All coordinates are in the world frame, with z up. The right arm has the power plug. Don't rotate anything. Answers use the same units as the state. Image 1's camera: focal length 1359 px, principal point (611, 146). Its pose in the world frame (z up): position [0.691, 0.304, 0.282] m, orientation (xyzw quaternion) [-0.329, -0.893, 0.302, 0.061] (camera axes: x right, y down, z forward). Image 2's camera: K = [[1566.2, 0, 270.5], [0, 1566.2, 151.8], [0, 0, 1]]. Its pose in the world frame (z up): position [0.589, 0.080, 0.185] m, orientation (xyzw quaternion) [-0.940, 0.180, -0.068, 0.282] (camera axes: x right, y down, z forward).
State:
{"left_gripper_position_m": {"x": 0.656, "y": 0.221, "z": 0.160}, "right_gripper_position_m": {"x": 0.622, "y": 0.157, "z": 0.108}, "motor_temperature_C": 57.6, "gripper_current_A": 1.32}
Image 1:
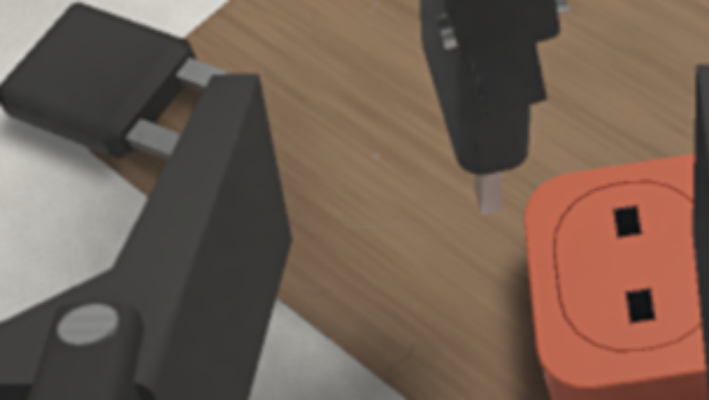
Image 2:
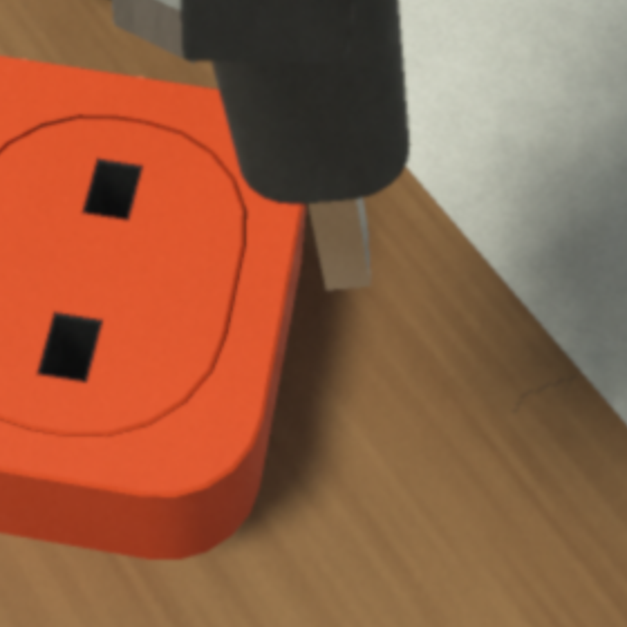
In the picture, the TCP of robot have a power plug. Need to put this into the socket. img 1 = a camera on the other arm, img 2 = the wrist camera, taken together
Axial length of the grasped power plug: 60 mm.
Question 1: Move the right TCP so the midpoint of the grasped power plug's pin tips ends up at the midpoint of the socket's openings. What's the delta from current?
{"x": -0.021, "y": 0.020, "z": -0.040}
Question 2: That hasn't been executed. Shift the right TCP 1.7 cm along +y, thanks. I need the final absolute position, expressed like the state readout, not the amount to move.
{"x": 0.622, "y": 0.174, "z": 0.108}
